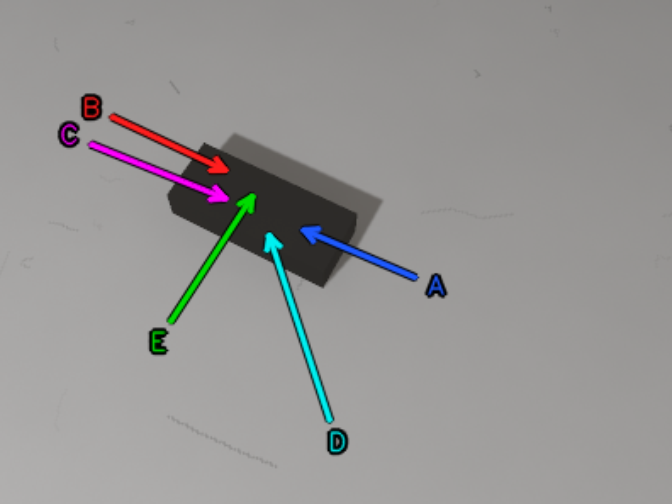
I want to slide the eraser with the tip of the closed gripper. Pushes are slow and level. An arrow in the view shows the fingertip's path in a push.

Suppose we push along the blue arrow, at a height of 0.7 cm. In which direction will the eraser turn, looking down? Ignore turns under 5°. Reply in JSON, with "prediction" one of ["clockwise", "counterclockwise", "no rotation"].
{"prediction": "no rotation"}
